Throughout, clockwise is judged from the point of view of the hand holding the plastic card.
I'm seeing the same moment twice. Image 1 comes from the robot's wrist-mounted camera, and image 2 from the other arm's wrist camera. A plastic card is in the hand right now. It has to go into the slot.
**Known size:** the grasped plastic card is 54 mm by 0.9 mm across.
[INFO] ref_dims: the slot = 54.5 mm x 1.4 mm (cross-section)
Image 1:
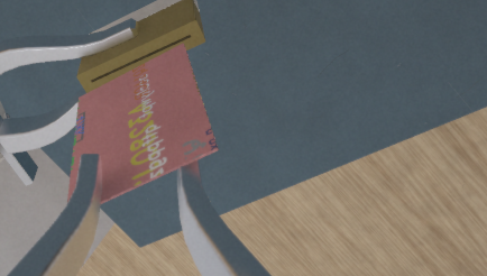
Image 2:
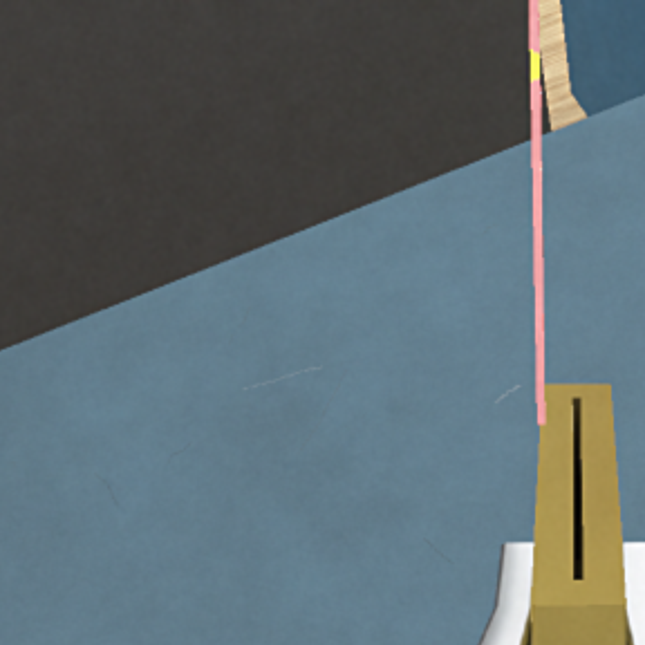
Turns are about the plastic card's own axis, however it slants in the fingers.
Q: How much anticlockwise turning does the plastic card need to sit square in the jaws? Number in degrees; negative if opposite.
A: -28
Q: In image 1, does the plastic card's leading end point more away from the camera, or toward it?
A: away
